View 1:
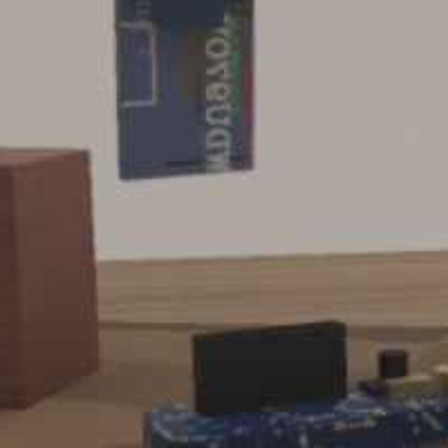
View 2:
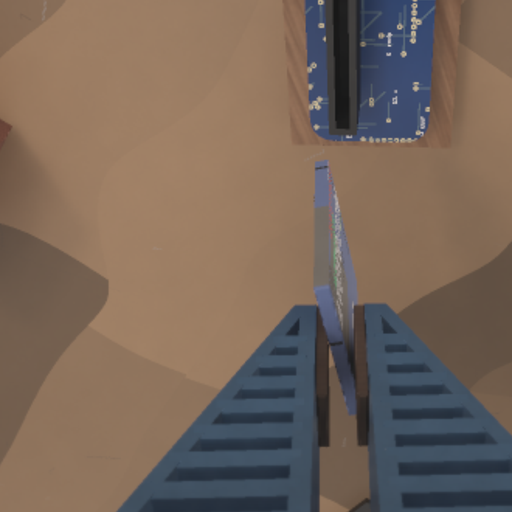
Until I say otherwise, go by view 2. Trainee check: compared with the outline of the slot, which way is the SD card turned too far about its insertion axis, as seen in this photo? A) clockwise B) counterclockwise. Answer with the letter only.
B

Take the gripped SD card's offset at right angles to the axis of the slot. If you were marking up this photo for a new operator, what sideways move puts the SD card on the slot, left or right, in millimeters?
Left, 3.0 mm

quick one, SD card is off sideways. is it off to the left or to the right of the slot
to the right

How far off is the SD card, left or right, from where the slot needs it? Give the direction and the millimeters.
3.0 mm right

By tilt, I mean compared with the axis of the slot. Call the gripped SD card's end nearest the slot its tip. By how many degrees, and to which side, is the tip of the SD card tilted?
5° to the left

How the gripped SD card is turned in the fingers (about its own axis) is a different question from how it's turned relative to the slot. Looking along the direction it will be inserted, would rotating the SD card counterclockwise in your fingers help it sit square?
No

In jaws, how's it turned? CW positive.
-10°

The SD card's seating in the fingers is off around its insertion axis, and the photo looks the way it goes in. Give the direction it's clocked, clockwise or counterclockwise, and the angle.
counterclockwise, 10°

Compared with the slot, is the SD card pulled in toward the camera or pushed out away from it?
Pushed out

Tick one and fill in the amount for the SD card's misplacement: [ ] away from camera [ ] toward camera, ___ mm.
Away from camera, 13.7 mm

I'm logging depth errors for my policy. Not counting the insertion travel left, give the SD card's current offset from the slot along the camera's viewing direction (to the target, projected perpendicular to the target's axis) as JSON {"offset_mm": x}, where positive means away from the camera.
{"offset_mm": 13.7}
